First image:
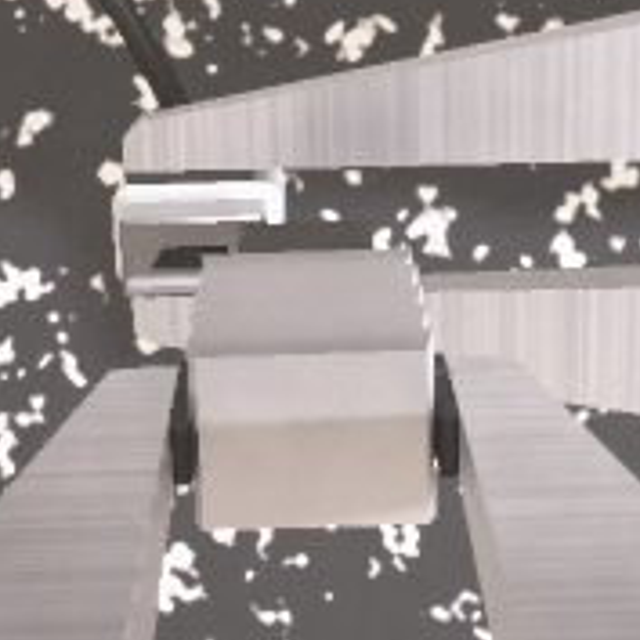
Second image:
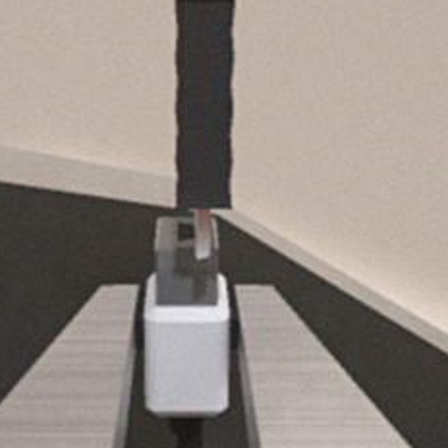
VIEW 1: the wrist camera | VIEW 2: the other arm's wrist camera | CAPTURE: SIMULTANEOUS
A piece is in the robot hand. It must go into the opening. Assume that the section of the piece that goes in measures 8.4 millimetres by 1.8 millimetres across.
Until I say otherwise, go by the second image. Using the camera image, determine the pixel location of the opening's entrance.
(186, 231)
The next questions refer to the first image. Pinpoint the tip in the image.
(306, 237)
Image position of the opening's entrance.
(194, 257)
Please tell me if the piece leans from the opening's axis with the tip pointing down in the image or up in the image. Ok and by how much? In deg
0 degrees
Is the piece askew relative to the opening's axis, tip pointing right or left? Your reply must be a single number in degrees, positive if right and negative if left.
0
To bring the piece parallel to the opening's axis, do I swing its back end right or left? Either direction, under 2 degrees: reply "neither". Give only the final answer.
neither
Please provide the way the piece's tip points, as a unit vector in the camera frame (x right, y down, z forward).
[0.00, -0.29, 0.96]
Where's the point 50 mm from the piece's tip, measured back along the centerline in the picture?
(312, 398)
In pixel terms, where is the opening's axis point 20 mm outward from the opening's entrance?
(183, 312)
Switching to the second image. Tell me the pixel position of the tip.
(202, 250)
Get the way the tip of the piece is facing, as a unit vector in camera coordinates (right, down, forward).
[0.00, 0.95, 0.31]
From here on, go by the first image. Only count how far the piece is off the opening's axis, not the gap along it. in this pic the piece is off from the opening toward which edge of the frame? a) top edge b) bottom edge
a
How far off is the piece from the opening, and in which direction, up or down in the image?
2.4 mm up
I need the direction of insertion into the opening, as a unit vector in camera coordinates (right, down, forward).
[0.00, -0.29, 0.96]
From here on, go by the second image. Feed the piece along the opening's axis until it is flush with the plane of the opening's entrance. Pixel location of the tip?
(202, 258)
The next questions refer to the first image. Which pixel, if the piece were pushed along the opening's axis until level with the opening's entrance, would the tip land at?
(306, 235)
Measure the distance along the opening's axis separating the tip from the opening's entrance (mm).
1.1 mm
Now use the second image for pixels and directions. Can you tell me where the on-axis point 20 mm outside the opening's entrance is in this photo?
(186, 83)
